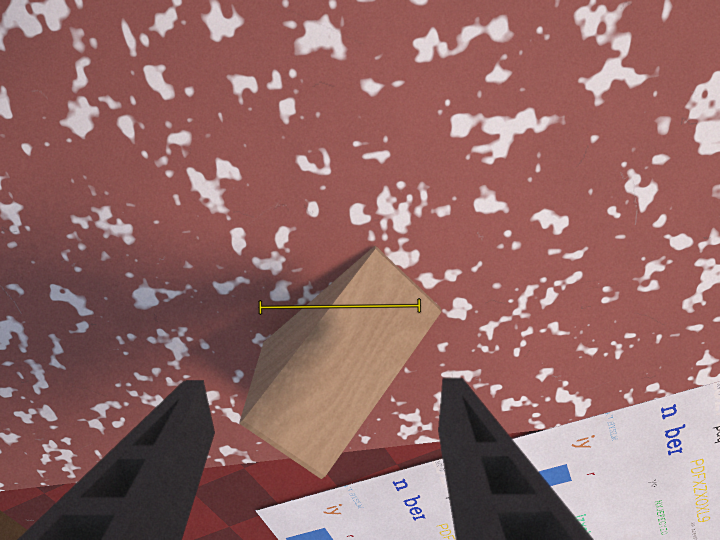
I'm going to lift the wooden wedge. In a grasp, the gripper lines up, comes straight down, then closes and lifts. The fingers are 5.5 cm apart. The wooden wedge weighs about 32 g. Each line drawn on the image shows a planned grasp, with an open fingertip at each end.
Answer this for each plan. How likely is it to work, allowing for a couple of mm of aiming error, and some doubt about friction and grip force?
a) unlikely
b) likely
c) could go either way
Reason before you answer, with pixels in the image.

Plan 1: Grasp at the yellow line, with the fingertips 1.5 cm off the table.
Open fingertips: (260, 307) and (419, 305)
Way in: clear.
The fingers overlap it by 1.1 cm from their tips.
They meet a corner or a slope.
That's too steep for friction to hold.
Answer: a
